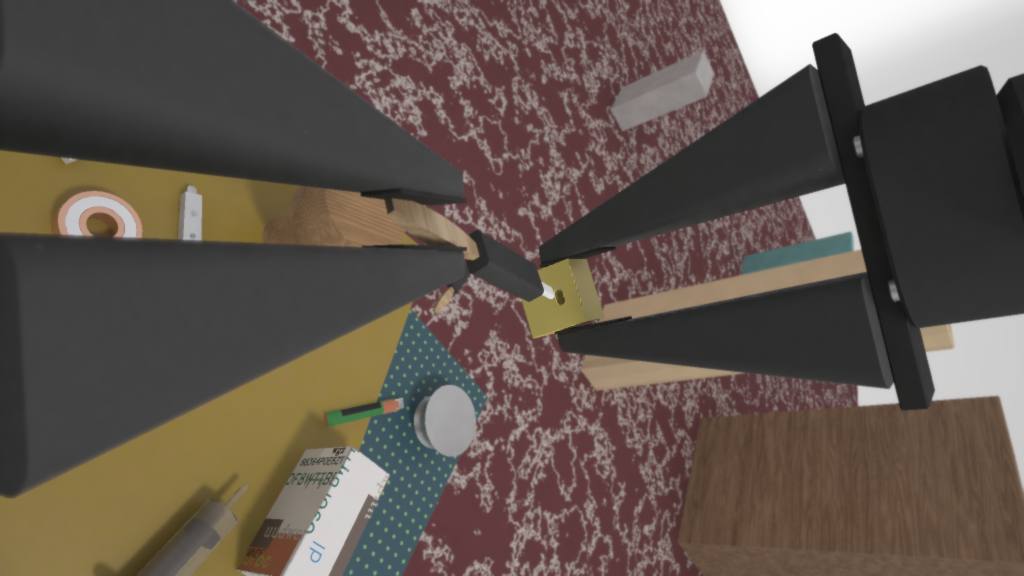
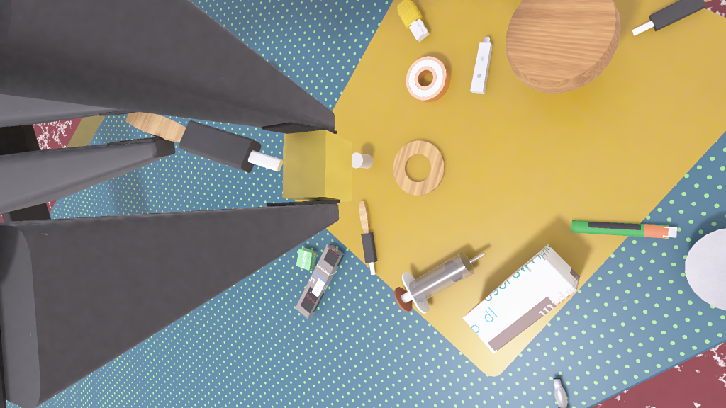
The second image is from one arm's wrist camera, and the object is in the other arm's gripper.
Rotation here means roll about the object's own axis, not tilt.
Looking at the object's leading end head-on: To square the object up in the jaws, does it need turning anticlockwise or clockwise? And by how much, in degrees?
anticlockwise, 29°

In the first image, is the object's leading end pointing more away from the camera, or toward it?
away

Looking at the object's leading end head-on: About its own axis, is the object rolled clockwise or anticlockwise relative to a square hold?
clockwise

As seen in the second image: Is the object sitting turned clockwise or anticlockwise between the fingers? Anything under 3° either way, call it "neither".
clockwise

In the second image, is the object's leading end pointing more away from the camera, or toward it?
toward
